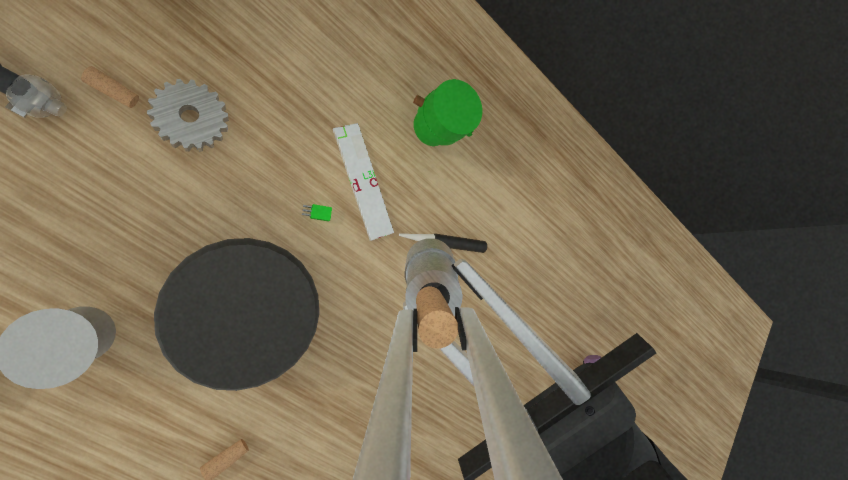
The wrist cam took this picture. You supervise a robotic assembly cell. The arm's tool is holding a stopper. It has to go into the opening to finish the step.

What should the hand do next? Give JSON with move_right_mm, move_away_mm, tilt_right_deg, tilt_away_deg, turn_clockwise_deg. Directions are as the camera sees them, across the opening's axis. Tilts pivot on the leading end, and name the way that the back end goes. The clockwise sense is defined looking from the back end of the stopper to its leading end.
{"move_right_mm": 1.8, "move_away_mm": -0.4, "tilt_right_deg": -4, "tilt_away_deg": 1, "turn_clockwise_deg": 0}
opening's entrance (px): (433, 297)
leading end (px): (429, 299)
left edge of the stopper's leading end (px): (416, 300)
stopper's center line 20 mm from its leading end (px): (434, 317)
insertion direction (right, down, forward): [-0.01, -0.20, 0.98]
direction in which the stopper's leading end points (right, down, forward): [-0.08, -0.17, 0.98]
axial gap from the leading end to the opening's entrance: 0.5 mm
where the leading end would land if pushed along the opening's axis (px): (429, 298)
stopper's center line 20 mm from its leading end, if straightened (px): (430, 319)
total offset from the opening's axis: 1.9 mm
